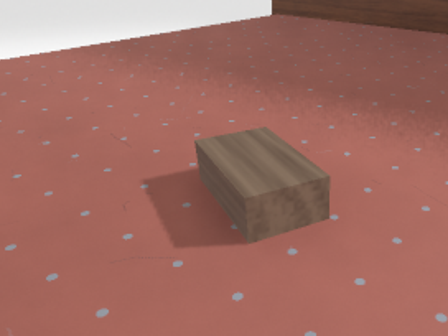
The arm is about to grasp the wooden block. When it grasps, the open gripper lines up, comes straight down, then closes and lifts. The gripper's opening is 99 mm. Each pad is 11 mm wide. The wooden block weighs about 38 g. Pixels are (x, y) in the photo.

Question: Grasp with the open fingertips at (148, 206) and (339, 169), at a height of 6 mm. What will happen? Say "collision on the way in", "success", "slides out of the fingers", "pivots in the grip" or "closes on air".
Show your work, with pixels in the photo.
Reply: Way in: clear.
The fingers overlap it by 17 mm from their tips.
Width at the pads: 41 mm
Once gripped, the pads press on it about 5° from head-on.
Weight: about 38 g
Center of mass: (258, 177), 3 mm horizontally from the middle of where it's gripped
The pads can hold that.
Answer: success
